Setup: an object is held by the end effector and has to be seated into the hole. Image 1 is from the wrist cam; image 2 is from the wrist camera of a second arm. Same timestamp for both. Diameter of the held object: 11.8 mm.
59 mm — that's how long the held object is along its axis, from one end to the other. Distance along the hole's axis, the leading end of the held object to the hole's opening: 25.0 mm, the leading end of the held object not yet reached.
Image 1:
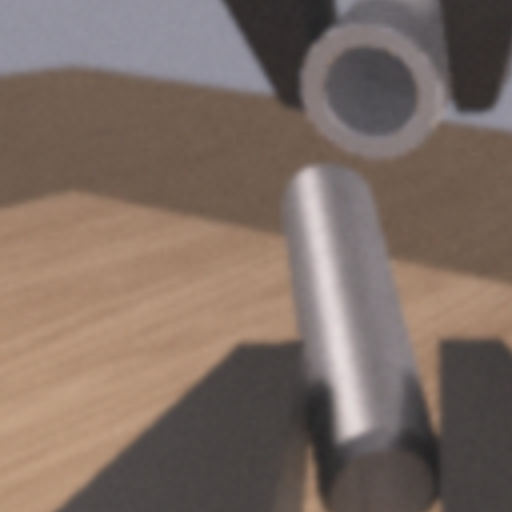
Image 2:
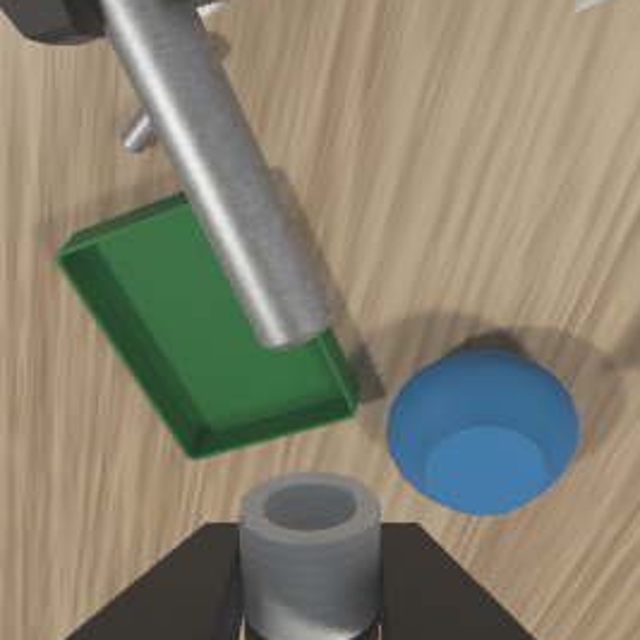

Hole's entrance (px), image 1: (369, 93)
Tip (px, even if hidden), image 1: (326, 201)
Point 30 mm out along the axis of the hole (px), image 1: (300, 184)
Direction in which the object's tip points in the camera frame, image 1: [-0.15, -0.36, 0.92]
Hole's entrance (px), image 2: (309, 503)
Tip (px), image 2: (300, 335)
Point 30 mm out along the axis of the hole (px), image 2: (305, 311)
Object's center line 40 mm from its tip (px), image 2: (171, 62)
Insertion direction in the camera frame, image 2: [0.00, 0.93, 0.36]
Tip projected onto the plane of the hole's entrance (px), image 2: (304, 487)
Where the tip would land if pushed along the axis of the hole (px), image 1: (380, 124)

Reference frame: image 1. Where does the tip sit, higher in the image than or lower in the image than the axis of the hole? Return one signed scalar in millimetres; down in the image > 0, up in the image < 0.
+4.9

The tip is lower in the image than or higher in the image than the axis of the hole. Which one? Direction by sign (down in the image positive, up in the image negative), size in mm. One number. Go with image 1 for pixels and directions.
+4.9

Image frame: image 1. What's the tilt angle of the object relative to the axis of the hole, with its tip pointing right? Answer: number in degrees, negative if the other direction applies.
-23

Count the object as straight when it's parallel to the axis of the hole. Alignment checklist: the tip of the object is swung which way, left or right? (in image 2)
right

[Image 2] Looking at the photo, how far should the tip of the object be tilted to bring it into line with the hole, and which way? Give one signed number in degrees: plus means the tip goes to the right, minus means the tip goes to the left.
-24°

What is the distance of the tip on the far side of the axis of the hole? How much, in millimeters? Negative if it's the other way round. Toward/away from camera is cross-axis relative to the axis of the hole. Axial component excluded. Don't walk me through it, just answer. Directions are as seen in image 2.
+5.0

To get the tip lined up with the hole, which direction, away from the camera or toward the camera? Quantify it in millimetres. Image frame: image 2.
Toward, 5.0 mm
